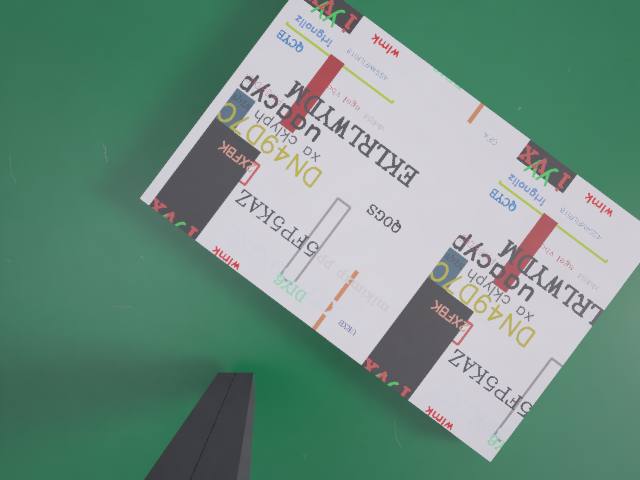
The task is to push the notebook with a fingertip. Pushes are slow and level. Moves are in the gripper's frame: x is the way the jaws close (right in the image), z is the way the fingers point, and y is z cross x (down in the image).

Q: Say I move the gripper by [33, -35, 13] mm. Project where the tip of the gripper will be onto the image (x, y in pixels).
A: [345, 263]

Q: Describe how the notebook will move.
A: It slides along with almost no turn.
